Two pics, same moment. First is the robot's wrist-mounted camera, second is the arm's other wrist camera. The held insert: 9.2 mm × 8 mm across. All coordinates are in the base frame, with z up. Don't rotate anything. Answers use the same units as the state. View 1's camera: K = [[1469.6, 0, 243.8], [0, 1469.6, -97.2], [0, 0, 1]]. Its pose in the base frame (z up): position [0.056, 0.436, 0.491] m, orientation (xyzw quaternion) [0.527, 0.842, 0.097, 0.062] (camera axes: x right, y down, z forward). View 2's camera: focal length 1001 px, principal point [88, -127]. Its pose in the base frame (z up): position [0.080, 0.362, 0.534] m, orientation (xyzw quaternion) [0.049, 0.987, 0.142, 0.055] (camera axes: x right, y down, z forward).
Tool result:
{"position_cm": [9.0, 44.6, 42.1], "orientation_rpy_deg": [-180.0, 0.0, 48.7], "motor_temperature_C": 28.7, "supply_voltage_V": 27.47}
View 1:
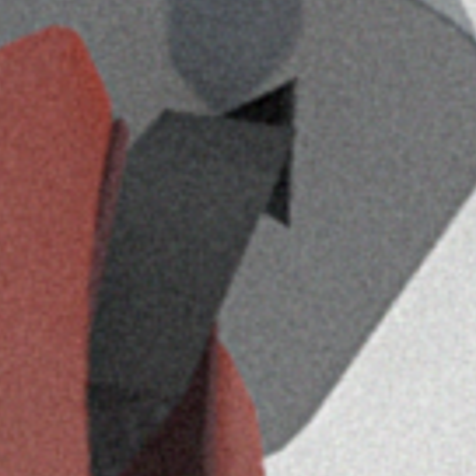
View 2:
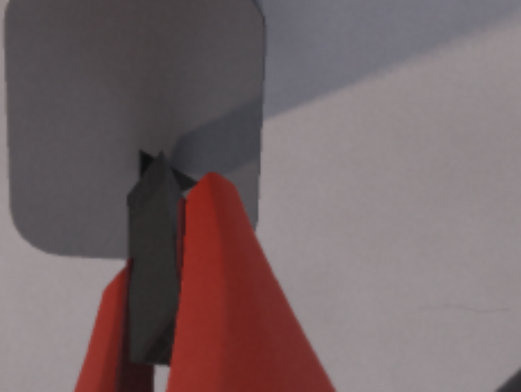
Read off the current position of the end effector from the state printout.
[9.0, 44.6, 42.1]
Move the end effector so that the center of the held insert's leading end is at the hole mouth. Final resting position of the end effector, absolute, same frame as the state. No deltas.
[9.0, 44.7, 41.9]
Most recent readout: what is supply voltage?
27.47 V
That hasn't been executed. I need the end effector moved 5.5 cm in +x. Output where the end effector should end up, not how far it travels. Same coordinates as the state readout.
[14.5, 44.6, 42.1]
